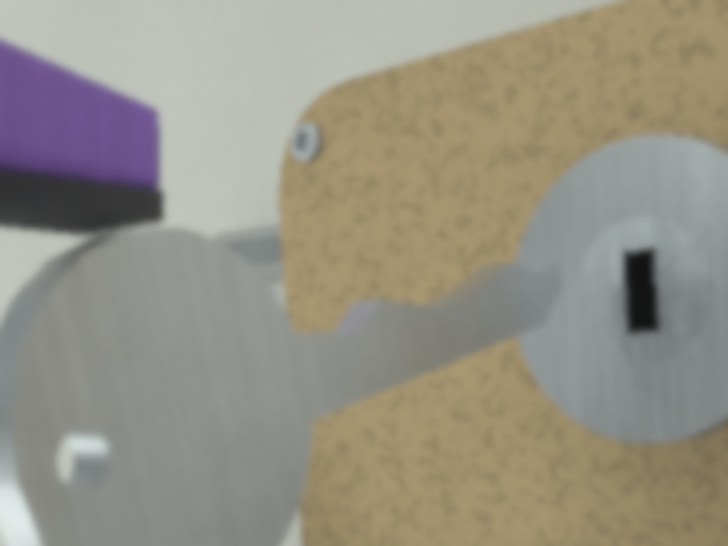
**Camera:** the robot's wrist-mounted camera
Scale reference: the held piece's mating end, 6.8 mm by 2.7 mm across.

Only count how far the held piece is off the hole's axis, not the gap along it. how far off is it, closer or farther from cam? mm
farther, 3.4 mm

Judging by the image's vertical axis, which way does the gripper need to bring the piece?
Down

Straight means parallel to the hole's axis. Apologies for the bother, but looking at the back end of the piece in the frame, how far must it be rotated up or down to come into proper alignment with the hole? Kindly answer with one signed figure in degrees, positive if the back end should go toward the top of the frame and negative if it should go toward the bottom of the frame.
+12°

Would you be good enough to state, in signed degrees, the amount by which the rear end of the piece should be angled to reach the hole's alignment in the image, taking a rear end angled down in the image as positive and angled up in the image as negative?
-12°
